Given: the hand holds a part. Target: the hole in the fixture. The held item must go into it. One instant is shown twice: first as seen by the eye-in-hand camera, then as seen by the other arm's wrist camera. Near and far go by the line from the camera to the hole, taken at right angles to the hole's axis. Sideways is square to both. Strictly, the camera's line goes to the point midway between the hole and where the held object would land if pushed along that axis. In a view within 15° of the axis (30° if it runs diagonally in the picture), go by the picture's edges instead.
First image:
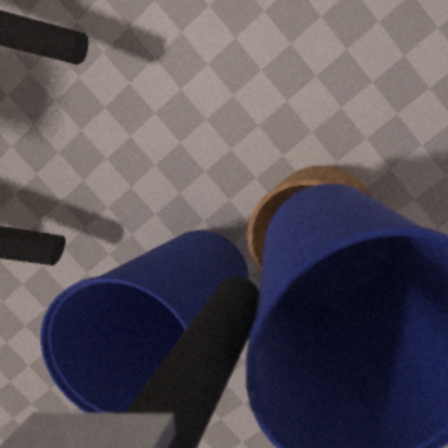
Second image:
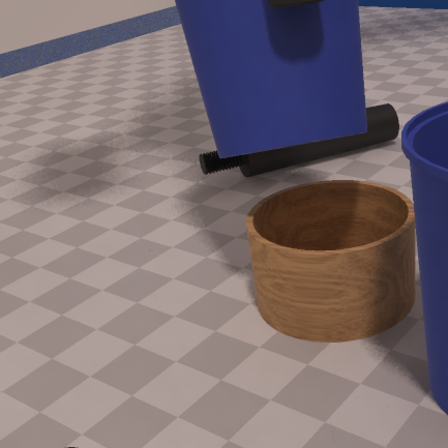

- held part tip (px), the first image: (328, 244)
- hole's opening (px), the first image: (308, 241)
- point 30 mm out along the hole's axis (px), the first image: (290, 272)
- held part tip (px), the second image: (293, 145)
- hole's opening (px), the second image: (330, 213)
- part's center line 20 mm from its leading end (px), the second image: (281, 78)
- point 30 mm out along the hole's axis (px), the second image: (323, 119)
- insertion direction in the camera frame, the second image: [0.08, 0.84, 0.53]
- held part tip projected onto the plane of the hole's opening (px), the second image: (298, 202)
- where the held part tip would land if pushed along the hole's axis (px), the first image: (337, 227)

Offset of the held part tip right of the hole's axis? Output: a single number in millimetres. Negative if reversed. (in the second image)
-9.6

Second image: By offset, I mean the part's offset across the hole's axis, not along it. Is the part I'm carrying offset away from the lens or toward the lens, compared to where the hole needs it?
It's offset away from the lens.

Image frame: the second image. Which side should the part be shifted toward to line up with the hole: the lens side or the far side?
the lens side

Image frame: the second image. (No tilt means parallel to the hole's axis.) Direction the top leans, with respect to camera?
Away from the camera.

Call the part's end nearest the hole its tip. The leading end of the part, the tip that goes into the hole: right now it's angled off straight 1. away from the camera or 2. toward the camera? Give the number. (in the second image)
2
